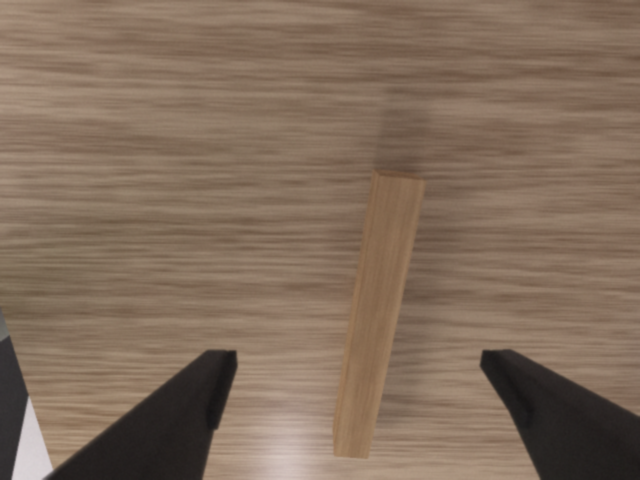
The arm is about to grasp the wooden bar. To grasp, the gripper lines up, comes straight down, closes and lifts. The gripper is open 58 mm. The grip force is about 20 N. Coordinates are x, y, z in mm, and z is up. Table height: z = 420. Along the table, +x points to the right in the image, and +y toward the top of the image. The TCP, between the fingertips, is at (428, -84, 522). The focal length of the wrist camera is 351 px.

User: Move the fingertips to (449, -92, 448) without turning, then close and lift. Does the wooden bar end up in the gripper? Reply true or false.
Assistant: false

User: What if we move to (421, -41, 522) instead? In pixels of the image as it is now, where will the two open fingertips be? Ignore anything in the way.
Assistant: (184, 174) and (478, 174)

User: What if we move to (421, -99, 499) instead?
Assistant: (236, 347) and (420, 347)

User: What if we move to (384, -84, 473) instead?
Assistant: (148, 271) and (305, 272)

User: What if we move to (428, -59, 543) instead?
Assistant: (197, 309) and (560, 309)

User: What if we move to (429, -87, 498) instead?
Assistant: (260, 312) and (448, 312)

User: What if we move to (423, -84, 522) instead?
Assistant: (218, 357) and (460, 357)

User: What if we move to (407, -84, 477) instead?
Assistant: (206, 276) and (367, 276)

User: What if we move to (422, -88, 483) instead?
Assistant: (246, 292) and (413, 292)
